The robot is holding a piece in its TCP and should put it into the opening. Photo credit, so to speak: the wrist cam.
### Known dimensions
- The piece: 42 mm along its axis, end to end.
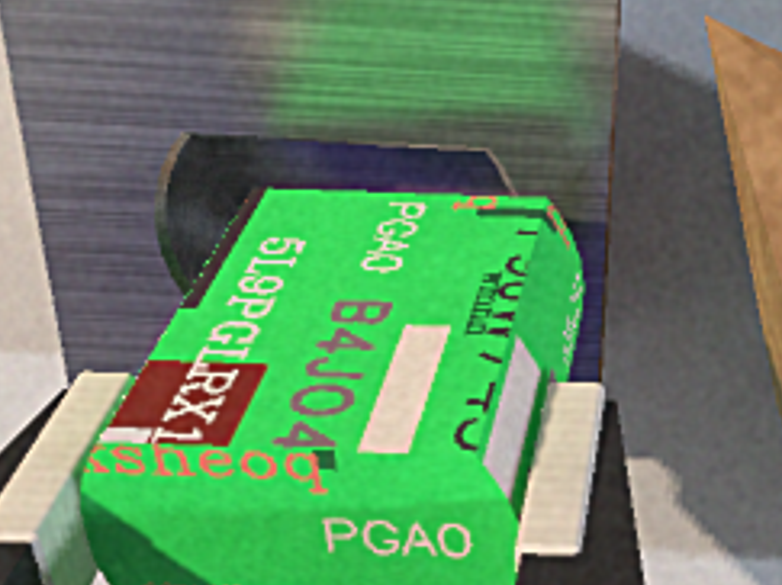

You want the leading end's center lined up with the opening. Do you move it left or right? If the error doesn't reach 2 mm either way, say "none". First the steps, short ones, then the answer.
Leading end at [409, 278], opening at [342, 236]
Gap along the axis ≈ 9.3 mm
Pushed straight in, it lands at [420, 233]
Its miss has a component of 74.2 px right
Scale that way ≈ 8.63 px/mm
Offset = 74.2 / 8.63 = 8.6 mm
=> Left

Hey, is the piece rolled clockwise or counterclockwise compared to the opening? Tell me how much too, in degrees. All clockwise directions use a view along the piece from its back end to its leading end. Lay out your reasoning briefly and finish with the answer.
Across its leading end, its midline runs from [237, 272] to [582, 284]
Matched to the opening, that would run from [236, 262] to [582, 294]
So it's rolled about 4° counterclockwise
=> 4 deg counterclockwise

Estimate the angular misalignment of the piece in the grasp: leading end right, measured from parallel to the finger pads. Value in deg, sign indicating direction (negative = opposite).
1

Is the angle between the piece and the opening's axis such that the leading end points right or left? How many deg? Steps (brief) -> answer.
Leading end at [409, 278]
30 mm back along its center line: [339, 454]
If it were straight, that would be at [365, 456]
The difference has a component of 24.7 px left
At about 10.6 px/mm, that's 24.7 / 10.6 = 2.3 mm
Its back end leans asin(2.3 / 30) = 4° that way, so its leading end points right
=> 4 deg right

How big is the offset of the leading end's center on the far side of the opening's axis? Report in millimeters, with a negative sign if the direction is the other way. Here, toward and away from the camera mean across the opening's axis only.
-3.3
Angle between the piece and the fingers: 2 deg
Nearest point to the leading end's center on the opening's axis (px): [327, 281]
